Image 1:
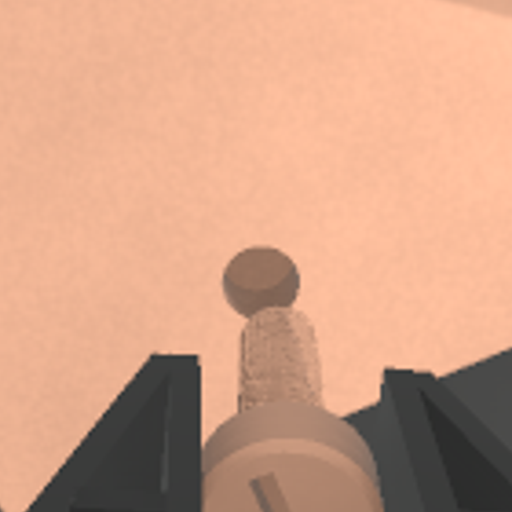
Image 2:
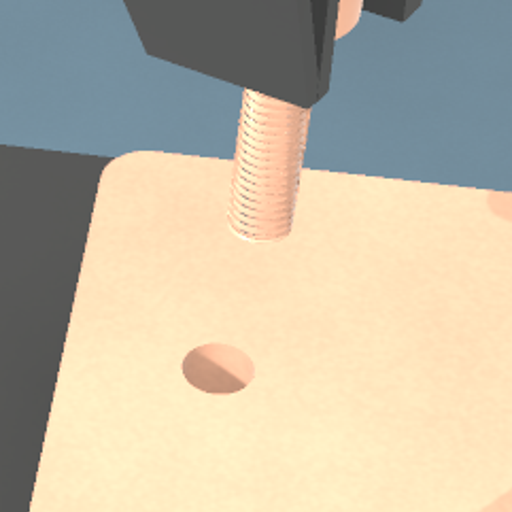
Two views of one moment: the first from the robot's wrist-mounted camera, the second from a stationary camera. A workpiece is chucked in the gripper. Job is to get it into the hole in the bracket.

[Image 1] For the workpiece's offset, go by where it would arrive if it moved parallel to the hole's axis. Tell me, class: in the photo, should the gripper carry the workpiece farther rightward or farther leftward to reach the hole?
It should carry it farther leftward.

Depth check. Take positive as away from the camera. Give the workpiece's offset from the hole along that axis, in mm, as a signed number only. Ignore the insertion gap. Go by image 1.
-2.5

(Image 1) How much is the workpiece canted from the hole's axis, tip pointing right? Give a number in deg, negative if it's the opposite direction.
2

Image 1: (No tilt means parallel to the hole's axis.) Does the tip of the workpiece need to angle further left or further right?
Further left

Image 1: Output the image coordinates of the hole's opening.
(260,283)

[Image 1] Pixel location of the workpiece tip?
(278,341)

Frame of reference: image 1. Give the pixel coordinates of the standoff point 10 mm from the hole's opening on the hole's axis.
(266,324)

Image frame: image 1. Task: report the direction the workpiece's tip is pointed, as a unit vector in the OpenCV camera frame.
[0.01, -0.24, 0.97]

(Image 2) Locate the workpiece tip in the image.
(259,224)

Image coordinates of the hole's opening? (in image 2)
(218,368)

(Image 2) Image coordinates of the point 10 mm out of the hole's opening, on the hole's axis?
(226,293)

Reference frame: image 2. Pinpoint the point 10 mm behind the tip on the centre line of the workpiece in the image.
(271,138)

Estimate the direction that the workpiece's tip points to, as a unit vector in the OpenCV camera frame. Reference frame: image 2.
[0.04, 0.71, 0.71]

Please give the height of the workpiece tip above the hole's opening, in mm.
20.4

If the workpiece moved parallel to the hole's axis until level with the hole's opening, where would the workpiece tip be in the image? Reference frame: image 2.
(239,382)

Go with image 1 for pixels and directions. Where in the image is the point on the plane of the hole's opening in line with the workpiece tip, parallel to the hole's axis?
(265,255)
